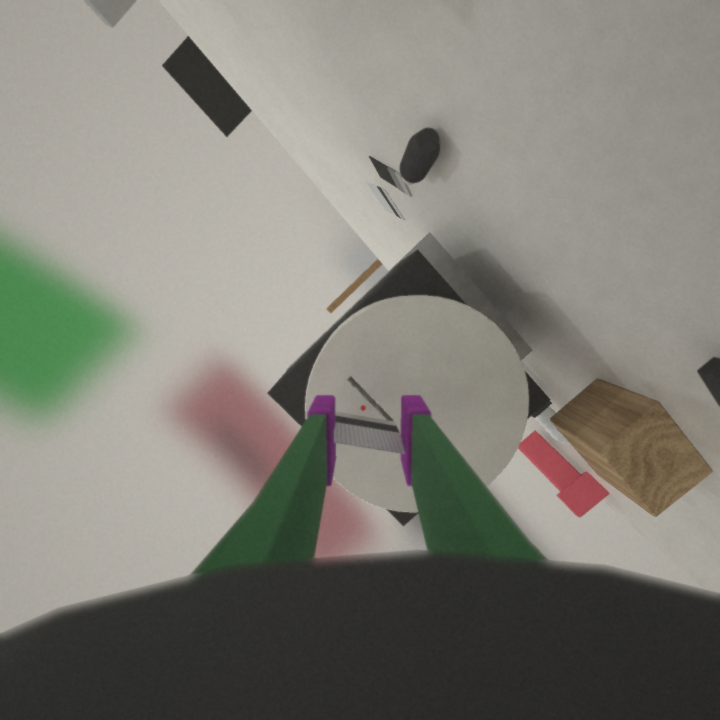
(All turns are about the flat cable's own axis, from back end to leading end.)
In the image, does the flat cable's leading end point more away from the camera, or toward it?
Away
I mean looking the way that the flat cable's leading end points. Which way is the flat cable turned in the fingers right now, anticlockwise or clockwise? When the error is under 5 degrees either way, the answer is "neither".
Clockwise
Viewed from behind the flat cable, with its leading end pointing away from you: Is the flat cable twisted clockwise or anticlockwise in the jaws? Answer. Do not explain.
Clockwise
